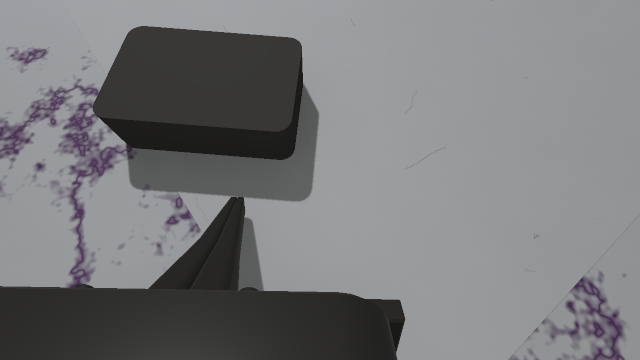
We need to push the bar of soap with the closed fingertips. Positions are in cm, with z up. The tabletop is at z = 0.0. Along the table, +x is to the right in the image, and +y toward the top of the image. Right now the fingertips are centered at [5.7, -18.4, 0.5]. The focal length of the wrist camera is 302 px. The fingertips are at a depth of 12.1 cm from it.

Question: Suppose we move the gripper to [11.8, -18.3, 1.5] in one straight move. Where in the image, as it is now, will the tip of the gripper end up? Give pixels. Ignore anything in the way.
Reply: [397, 191]

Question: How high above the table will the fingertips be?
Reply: 1.5 cm

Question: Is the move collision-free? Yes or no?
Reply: Yes
